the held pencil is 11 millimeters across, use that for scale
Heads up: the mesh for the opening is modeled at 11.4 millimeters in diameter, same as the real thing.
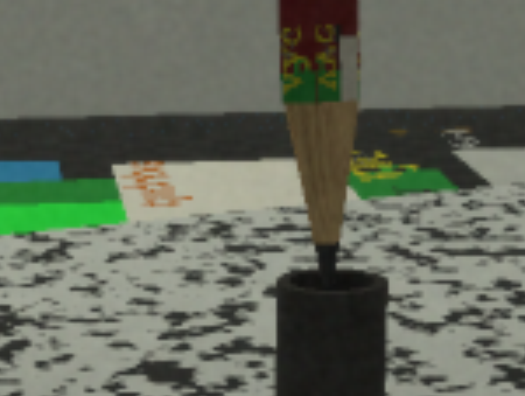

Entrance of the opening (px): [331, 280]
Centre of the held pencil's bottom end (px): [328, 288]
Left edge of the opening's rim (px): [288, 280]
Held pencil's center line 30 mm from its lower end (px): [319, 48]
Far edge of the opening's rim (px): [332, 270]
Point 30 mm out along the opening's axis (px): [335, 50]
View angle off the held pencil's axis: 83°
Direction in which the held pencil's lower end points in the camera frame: [0.05, 0.98, 0.17]
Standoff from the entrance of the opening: 1 mm
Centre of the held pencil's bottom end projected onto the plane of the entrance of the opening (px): [328, 299]
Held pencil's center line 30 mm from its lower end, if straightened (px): [332, 49]

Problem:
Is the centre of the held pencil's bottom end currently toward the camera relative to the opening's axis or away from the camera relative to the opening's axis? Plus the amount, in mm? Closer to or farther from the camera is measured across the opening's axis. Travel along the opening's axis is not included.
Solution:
Toward, 10 mm

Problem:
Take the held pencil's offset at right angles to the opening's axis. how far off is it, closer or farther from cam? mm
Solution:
closer, 10 mm

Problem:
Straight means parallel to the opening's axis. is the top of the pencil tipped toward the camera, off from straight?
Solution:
no

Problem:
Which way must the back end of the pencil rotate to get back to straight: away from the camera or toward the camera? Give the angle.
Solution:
Toward the camera, 7°
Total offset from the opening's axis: 10 mm
